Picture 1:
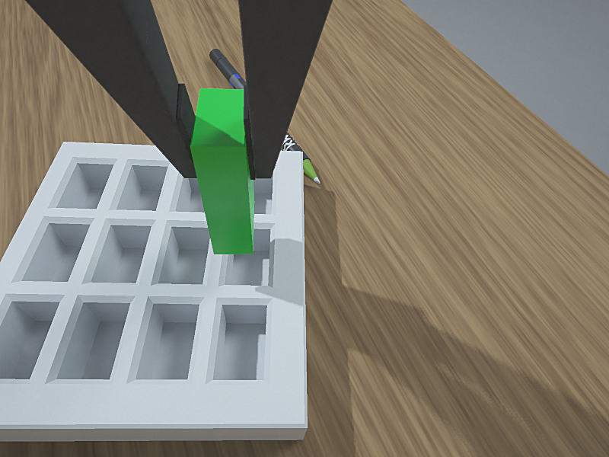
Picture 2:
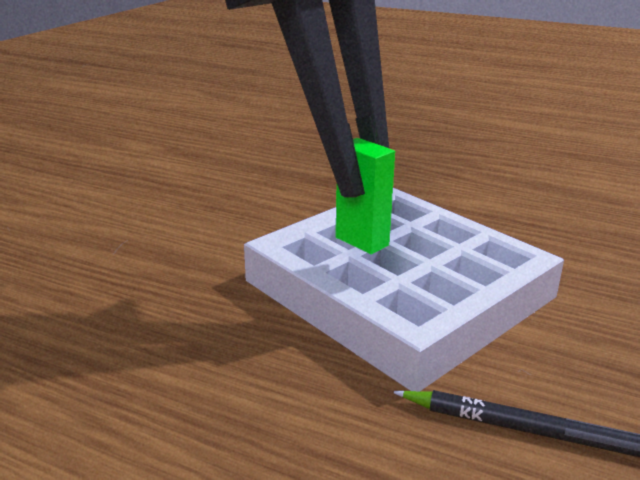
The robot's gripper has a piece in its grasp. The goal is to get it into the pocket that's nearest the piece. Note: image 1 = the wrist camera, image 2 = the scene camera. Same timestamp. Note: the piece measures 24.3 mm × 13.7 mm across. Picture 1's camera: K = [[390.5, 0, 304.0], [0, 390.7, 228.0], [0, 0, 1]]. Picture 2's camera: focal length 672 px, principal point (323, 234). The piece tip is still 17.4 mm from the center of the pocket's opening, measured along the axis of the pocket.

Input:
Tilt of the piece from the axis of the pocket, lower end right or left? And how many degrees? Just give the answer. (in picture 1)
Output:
0°
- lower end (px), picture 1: (235, 227)
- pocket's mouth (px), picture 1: (248, 253)
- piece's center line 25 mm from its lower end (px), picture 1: (229, 180)
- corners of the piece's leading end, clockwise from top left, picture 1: (218, 202), (254, 202), (253, 254), (213, 255)
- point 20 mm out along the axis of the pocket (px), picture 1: (245, 223)
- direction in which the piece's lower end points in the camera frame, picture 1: [-0.07, 0.60, 0.80]
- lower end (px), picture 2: (362, 241)
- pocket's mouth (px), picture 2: (355, 274)
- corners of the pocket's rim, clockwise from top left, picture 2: (324, 269), (348, 258), (386, 278), (362, 291)
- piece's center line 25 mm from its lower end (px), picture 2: (363, 196)
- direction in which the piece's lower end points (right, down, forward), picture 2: [-0.01, 0.88, 0.47]
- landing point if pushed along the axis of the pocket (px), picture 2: (361, 271)
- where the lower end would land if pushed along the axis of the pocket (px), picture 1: (238, 252)
